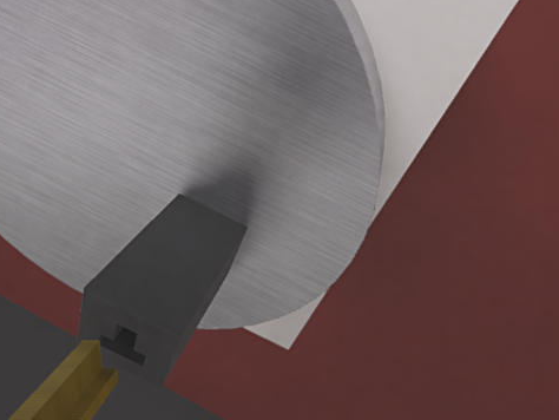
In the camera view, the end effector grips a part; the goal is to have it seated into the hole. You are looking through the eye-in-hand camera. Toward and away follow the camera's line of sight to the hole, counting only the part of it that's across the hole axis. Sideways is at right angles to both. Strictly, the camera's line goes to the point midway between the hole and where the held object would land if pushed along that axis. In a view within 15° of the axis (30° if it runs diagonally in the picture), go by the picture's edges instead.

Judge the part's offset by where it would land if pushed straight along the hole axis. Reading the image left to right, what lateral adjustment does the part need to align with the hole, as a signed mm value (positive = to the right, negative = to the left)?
+2.2 mm
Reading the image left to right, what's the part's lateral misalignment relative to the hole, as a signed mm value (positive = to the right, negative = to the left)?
-2.2 mm
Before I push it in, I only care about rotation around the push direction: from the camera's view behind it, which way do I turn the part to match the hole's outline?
Clockwise
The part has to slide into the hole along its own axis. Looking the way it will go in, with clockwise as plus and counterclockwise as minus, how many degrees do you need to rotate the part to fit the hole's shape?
+24°
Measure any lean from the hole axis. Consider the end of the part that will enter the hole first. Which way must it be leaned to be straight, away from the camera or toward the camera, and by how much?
Toward the camera, 18°
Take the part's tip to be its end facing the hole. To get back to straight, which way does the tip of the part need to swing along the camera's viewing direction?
Toward the camera
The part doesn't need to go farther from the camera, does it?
No, it doesn't.
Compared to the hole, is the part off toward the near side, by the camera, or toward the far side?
Toward the far side, 2.8 mm.
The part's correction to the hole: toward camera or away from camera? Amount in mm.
Toward camera, 2.8 mm.
